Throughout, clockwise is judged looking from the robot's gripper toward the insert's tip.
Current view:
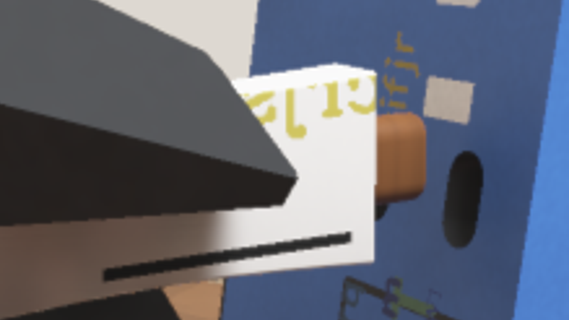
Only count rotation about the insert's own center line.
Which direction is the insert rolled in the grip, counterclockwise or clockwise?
counterclockwise
